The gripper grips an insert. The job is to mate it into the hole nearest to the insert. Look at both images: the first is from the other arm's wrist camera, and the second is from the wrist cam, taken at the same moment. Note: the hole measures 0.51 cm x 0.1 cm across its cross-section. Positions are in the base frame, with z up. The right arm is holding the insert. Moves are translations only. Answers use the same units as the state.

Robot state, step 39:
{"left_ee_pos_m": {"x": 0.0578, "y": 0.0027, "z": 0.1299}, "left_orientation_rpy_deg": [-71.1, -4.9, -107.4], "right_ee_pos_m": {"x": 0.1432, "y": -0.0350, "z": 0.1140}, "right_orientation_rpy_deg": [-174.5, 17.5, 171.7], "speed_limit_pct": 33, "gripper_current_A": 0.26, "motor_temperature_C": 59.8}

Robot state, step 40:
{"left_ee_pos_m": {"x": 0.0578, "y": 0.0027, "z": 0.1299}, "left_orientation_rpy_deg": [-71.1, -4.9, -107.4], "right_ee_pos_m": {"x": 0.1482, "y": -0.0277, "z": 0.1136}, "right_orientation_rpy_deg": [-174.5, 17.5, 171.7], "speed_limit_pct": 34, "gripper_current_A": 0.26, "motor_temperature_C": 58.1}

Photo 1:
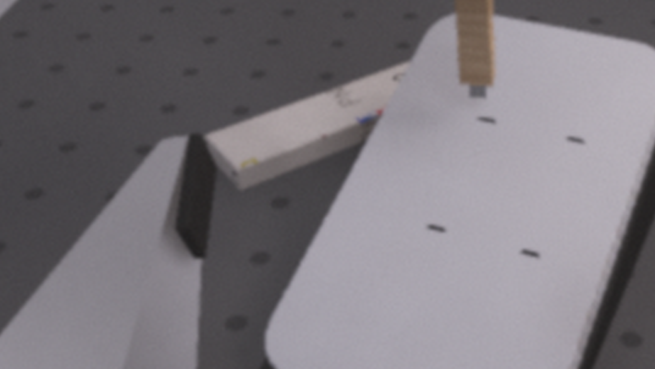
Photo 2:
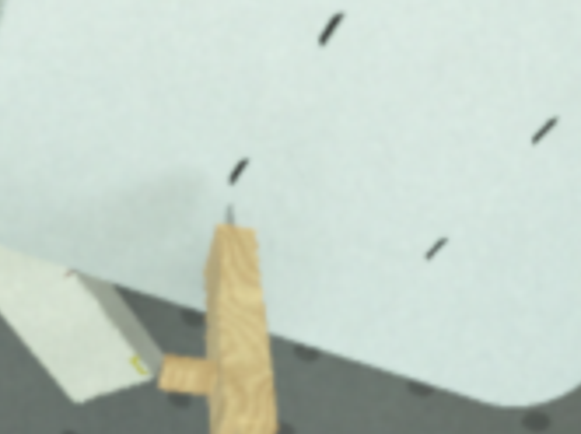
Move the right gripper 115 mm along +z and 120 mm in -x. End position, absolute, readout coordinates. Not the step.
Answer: {"x": 0.0282, "y": -0.0277, "z": 0.2286}
